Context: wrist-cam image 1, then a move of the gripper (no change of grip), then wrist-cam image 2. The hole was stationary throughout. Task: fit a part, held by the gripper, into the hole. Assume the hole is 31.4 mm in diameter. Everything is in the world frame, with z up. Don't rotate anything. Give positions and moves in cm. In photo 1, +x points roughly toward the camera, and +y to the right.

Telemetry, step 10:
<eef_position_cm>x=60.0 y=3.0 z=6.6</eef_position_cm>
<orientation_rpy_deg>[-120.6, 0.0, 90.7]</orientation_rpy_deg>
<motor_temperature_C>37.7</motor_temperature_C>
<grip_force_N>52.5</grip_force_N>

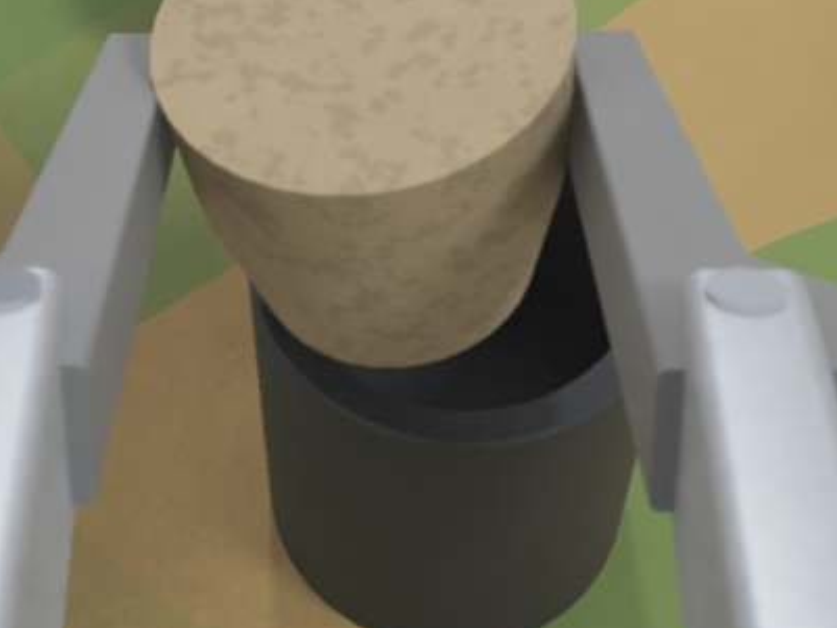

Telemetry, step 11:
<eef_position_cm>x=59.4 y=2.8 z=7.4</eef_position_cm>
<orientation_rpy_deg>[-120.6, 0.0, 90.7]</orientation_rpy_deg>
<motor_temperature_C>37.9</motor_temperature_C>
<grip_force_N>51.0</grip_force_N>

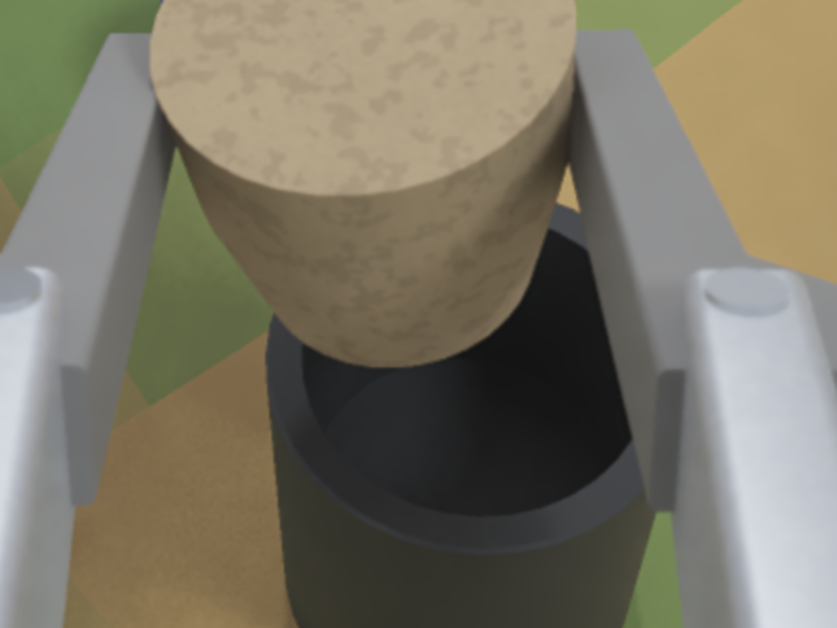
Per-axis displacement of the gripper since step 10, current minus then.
x=-0.6 y=-0.2 z=0.8

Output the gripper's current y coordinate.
2.8
